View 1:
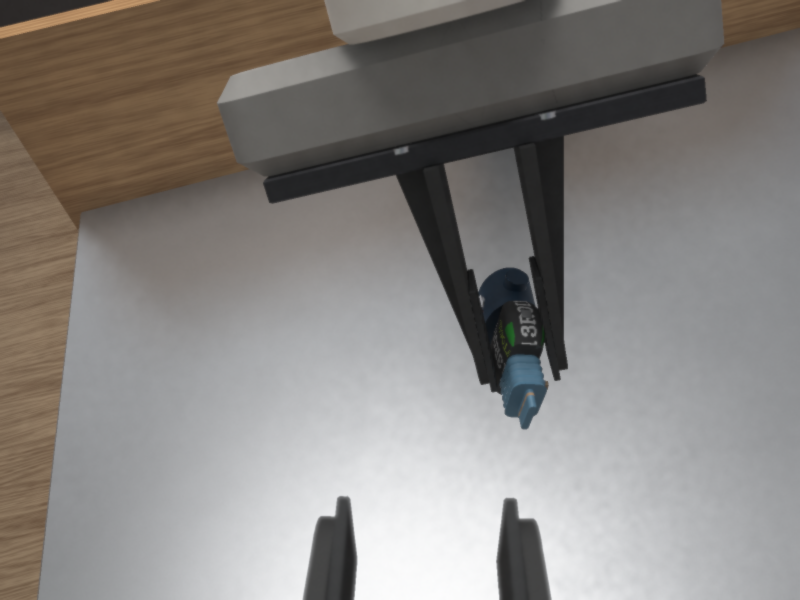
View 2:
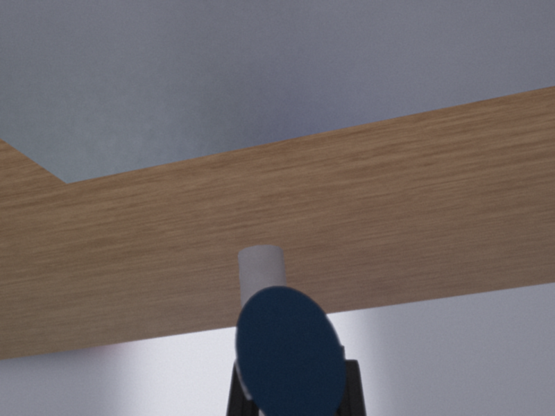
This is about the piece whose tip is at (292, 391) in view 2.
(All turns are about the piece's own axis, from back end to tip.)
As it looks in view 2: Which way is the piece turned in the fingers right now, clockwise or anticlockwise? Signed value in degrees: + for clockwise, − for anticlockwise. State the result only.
-21.3
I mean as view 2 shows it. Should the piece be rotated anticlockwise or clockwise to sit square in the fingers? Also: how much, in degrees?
clockwise, 21.3°
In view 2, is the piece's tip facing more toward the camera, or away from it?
away
